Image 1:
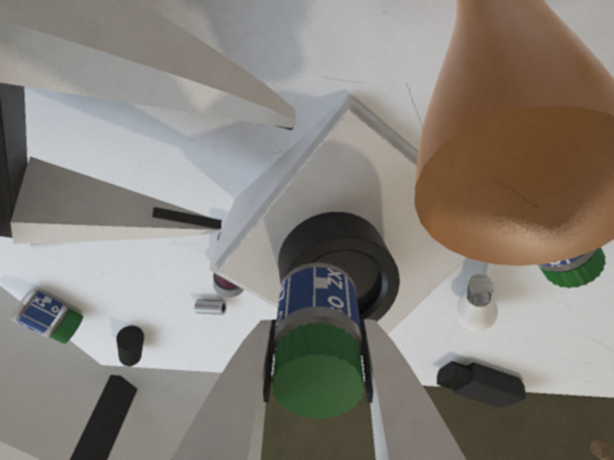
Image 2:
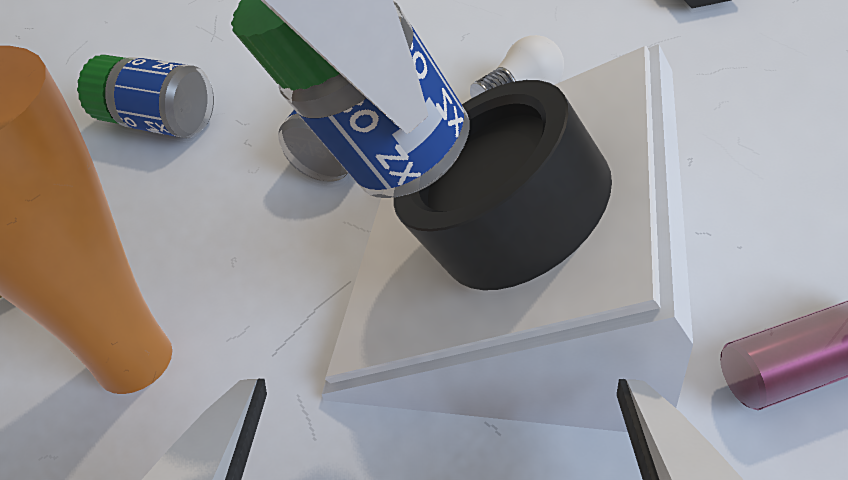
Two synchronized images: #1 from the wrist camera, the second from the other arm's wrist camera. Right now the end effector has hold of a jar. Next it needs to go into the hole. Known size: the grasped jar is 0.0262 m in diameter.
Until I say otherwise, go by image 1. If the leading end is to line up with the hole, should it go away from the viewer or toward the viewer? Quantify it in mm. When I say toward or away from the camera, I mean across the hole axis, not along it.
Away, 14.4 mm

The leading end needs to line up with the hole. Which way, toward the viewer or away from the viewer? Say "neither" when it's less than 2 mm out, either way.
Away

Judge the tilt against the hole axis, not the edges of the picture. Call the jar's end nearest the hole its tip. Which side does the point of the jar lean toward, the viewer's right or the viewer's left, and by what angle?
The viewer's right, 8°

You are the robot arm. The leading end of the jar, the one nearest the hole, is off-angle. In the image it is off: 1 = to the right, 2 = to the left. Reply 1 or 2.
1
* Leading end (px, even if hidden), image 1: (317, 290)
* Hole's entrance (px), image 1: (341, 290)
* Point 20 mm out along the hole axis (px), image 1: (352, 322)
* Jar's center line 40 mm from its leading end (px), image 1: (317, 380)
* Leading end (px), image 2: (416, 153)
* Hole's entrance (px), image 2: (474, 150)
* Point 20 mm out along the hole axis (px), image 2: (425, 86)
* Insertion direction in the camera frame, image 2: [0.57, 0.62, 0.54]
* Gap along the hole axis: 15.8 mm
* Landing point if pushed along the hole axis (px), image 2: (458, 203)
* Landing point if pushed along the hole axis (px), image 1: (311, 266)

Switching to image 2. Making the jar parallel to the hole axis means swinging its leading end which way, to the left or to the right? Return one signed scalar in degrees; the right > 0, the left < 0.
3

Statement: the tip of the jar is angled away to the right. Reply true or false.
false
